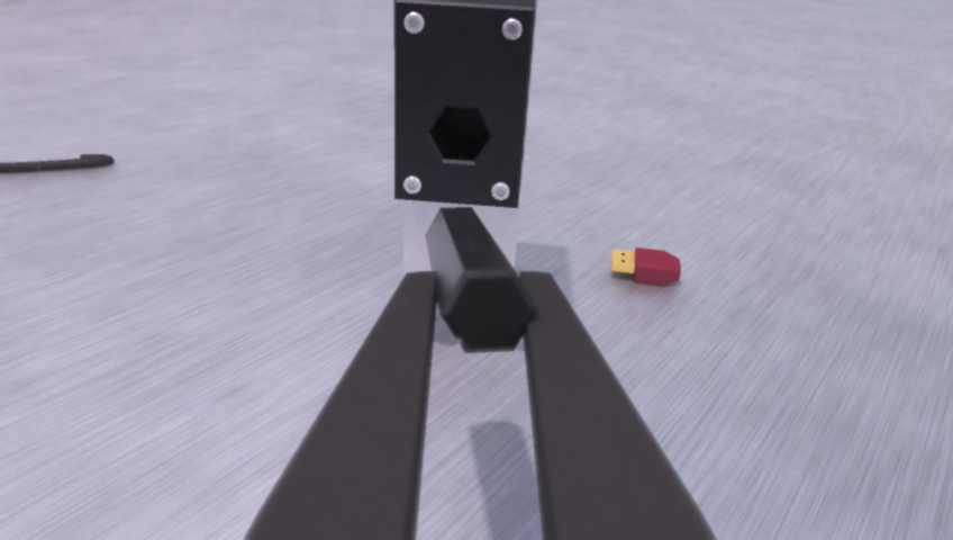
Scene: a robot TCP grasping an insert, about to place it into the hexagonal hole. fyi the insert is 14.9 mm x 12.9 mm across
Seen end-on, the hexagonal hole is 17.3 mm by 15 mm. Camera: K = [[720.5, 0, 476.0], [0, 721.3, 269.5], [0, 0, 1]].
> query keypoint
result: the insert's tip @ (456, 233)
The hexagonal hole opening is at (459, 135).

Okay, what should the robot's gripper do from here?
Swing the insert's back end 5.8° to the left and 16.8° further from the camera, pivoting on its leading end. Turn it 3.5° clockwise, as seen from its back end. Shift the insert 5 mm to the left and 11 mm nearer to the camera. Then slide it straight in.
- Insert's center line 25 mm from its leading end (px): (465, 255)
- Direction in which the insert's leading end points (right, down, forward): [-0.10, -0.23, 0.97]
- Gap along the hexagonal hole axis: 40 mm
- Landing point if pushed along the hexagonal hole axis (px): (468, 174)
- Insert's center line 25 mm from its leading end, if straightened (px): (444, 284)
